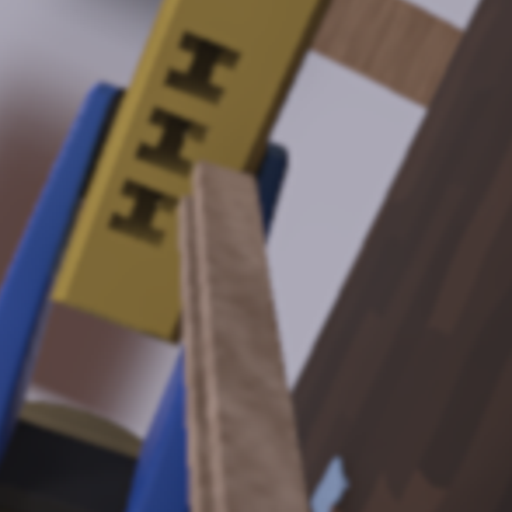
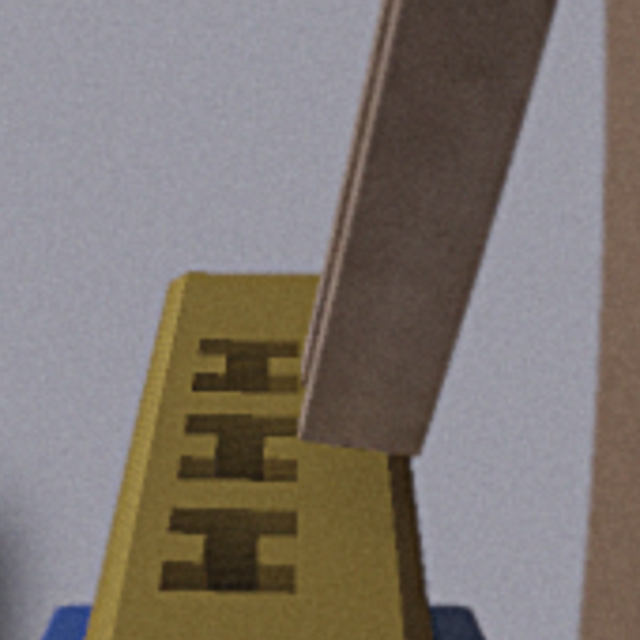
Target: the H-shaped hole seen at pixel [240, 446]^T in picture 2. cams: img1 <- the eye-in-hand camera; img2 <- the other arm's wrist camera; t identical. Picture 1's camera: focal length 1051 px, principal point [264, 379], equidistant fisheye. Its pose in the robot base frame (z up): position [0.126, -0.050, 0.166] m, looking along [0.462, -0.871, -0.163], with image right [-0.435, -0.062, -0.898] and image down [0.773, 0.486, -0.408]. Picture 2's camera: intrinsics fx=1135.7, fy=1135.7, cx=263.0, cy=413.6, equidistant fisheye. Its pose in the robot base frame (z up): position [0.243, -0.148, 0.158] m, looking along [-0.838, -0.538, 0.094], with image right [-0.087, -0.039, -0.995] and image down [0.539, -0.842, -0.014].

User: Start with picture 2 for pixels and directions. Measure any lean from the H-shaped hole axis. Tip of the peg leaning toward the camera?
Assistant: No
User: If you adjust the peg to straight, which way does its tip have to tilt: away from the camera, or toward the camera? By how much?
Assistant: Toward the camera, 6 degrees
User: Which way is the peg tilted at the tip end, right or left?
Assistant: Left
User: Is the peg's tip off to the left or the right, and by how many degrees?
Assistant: The left, 9°
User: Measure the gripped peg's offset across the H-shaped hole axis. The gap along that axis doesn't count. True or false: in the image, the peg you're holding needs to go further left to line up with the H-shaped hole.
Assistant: True
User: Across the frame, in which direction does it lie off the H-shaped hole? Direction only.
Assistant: right
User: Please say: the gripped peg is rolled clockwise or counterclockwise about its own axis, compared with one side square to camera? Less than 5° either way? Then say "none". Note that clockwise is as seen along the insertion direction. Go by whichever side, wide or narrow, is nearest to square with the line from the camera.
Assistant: Counterclockwise
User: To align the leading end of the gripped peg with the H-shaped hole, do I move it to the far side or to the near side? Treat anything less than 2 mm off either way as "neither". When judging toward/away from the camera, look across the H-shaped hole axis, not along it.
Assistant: Far side
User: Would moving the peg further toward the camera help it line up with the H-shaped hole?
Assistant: No
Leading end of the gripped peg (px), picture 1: [216, 191]
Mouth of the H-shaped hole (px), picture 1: [171, 142]
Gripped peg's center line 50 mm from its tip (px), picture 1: [239, 423]
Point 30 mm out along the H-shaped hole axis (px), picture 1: [144, 218]
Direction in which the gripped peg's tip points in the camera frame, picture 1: [-0.08, -0.62, 0.78]
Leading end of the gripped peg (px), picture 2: [356, 416]
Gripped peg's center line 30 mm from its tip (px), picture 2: [463, 7]
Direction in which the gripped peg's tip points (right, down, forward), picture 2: [-0.16, 0.77, 0.62]
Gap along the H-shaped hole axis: 4.6 mm
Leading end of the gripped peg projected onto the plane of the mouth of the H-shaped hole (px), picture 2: [353, 470]
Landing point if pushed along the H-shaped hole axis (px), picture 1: [218, 180]
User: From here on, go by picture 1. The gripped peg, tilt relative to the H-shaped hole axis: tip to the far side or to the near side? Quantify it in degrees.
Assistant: Near side, 7°
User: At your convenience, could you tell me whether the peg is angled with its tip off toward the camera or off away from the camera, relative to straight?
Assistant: Toward
